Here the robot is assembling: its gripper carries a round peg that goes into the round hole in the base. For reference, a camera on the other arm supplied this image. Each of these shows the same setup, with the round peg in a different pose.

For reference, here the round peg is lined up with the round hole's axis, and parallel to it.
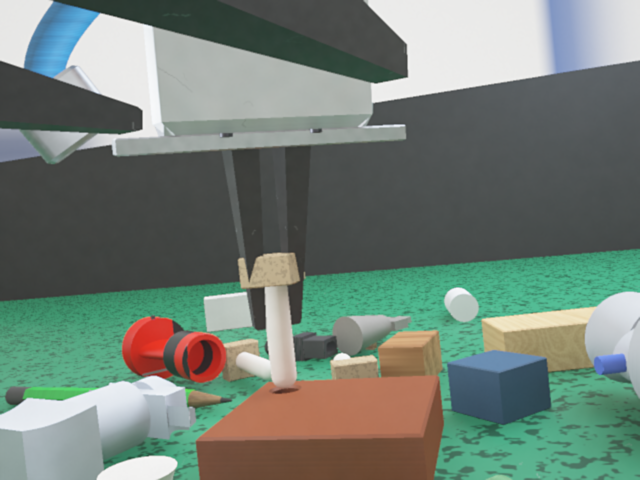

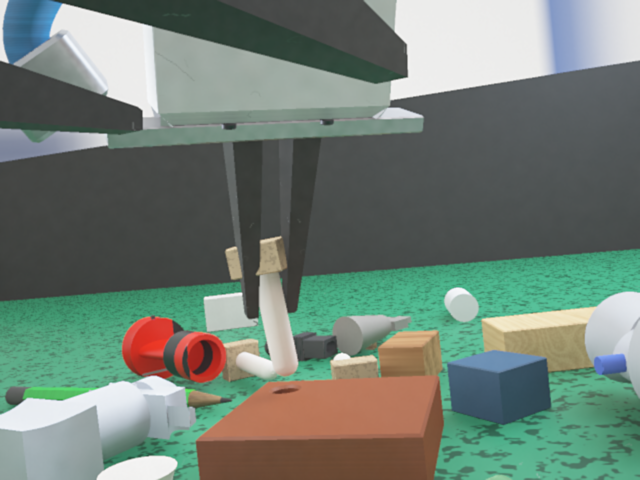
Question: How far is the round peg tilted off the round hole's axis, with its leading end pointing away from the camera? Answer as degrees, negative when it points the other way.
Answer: 2
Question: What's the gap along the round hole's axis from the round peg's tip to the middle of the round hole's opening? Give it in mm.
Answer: 6.3 mm

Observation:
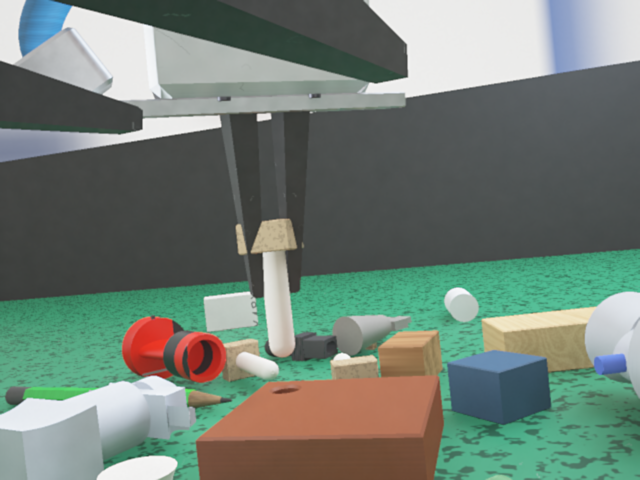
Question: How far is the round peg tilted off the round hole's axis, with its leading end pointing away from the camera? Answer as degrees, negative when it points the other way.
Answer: -2
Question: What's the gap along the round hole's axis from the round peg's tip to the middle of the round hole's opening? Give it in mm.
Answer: 13.3 mm

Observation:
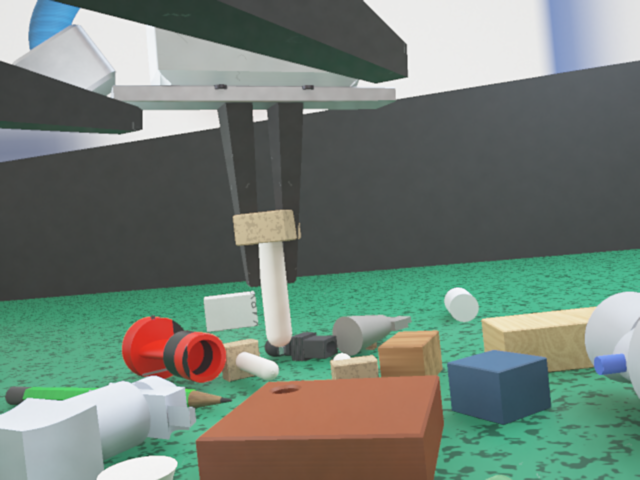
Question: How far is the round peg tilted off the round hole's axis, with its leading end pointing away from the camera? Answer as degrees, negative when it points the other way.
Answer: 0
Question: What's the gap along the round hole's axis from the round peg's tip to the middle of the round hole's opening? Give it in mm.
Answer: 17.1 mm

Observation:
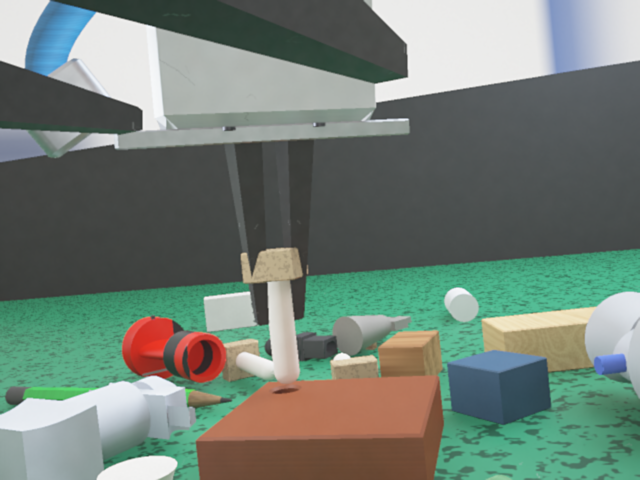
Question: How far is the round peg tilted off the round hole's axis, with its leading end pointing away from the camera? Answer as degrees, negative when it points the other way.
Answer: 0
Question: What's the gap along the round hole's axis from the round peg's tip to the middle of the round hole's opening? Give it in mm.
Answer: 2.4 mm

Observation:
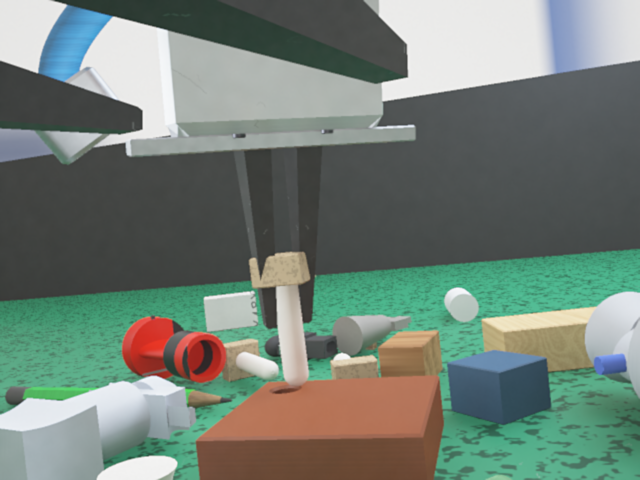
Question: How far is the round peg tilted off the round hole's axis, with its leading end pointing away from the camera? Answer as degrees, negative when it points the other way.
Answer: 0
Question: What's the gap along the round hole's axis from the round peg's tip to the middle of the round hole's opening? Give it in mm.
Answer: 0.2 mm

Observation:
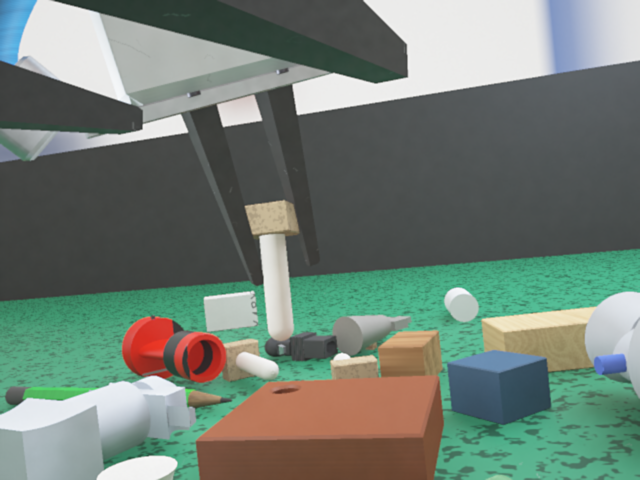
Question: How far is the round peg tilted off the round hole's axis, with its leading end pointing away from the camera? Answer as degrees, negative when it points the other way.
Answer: -6
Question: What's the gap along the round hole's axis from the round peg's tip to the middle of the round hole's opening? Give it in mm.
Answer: 19.8 mm

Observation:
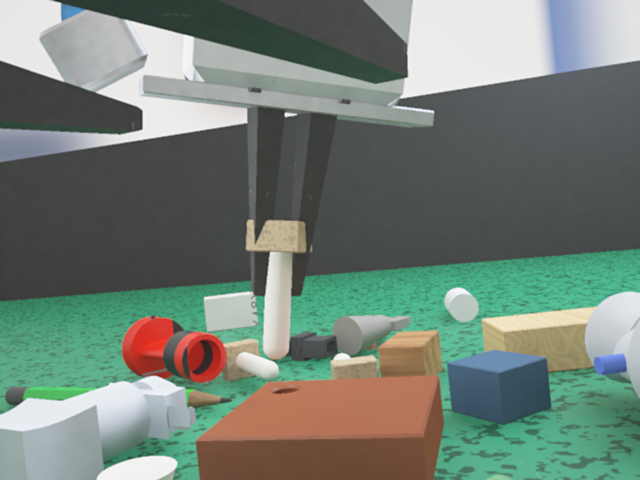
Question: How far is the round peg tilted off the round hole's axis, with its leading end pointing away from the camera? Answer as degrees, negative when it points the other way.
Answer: -1
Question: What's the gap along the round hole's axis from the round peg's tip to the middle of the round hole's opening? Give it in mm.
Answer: 13.5 mm
